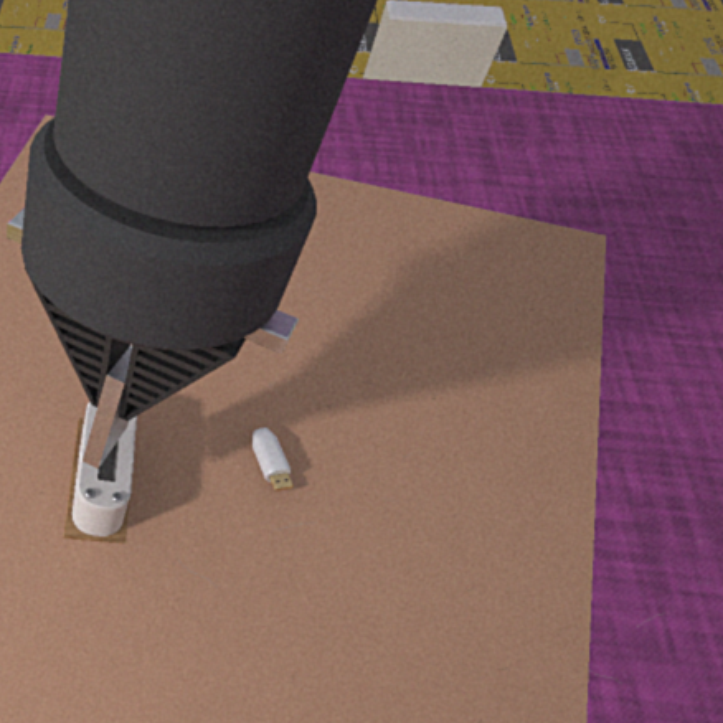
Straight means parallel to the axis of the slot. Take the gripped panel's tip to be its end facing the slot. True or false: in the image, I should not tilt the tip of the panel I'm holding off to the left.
True
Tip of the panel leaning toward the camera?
Yes
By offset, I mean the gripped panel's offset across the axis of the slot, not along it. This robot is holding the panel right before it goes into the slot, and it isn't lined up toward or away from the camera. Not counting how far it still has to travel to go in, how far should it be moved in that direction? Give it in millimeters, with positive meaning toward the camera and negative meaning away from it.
-3.6 mm
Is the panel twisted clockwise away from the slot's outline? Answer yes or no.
Yes
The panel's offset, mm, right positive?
-2.2 mm
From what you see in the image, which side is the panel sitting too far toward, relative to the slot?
The left
